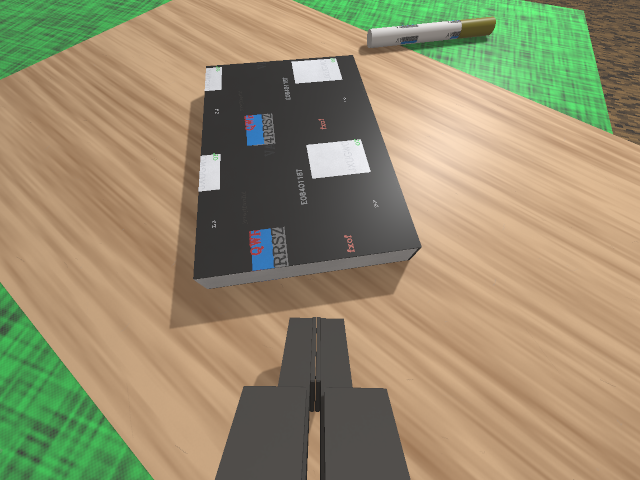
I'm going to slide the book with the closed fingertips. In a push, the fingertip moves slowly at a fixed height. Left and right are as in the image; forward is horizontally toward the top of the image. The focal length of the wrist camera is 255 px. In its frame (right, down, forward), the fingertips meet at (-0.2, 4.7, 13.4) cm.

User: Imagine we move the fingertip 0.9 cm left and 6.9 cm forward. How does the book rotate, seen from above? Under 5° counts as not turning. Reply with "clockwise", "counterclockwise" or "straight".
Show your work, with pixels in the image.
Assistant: The push goes from (316, 330) to (303, 216).
In the image, it goes mostly up.
The center of mass is at (294, 149). Projected to the push's height, it's at (293, 144).
The push's line passes through the center of mass.
Pushing up, through the center of mass, slides it with almost no turn.
Answer: straight

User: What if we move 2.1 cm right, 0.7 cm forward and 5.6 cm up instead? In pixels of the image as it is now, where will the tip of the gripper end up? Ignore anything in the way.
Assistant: (379, 289)
